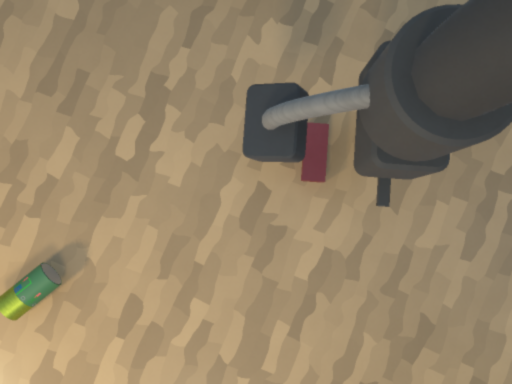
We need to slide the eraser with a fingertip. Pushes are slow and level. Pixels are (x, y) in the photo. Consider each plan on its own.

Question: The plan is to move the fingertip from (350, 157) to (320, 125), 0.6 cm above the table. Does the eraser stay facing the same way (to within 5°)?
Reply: No.

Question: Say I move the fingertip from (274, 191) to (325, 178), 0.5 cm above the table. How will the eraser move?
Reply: It slides, and turns counterclockwise by about 40° (seen from above).

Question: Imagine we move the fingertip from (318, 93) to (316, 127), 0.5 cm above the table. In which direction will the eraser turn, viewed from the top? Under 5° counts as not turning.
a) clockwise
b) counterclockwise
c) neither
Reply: c

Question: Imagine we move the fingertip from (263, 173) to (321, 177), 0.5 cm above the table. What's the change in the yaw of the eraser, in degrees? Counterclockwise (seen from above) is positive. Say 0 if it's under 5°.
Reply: 38

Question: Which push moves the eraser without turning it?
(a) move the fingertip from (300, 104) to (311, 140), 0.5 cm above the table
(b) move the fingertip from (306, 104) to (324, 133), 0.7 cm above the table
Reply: (a)

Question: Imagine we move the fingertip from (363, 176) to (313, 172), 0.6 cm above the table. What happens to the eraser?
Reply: It slides, and turns clockwise by about 25° (seen from above).

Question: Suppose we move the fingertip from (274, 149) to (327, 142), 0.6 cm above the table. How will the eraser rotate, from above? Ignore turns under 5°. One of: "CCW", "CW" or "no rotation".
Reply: CW

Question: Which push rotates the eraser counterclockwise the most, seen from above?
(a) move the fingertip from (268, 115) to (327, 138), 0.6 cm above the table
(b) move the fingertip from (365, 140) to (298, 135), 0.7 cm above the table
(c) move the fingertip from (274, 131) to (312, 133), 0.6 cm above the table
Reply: (b)

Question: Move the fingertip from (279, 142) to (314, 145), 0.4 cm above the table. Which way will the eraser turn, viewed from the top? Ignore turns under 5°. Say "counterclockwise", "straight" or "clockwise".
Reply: clockwise

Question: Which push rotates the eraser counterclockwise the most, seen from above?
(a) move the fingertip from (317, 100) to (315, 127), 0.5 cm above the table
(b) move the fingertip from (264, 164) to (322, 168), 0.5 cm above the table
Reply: (b)
